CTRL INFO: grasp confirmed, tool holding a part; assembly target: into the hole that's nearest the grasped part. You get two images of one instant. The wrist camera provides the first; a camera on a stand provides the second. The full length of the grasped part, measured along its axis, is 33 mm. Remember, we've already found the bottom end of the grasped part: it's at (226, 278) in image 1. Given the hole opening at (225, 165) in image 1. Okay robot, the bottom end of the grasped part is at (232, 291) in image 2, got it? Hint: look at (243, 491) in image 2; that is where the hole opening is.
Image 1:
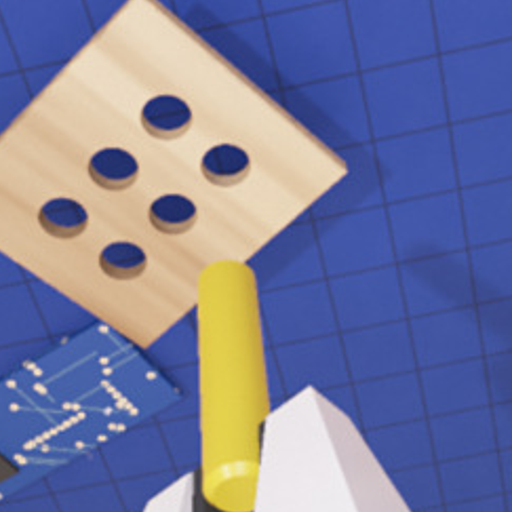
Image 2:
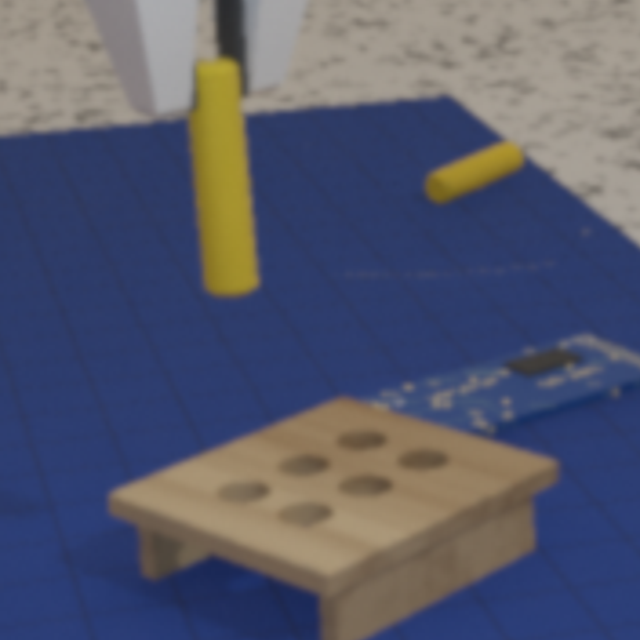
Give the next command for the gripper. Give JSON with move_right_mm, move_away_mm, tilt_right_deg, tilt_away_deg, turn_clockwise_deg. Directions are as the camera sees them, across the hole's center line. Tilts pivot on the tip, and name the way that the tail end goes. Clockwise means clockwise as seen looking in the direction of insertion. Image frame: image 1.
{"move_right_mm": 0.0, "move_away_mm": 1.2, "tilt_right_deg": -2, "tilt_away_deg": -3, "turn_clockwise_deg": 0}
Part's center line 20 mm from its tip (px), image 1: (234, 396)
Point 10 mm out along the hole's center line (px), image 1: (225, 199)
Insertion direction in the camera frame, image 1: [-0.05, -0.45, 0.89]
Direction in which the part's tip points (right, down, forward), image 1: [-0.09, -0.50, 0.86]
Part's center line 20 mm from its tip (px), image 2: (218, 152)
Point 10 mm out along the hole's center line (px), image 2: (239, 427)
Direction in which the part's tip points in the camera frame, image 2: [0.07, 0.96, 0.27]
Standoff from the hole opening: 0.0310 m
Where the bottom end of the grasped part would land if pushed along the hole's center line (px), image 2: (243, 495)
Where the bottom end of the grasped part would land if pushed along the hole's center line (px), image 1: (225, 158)
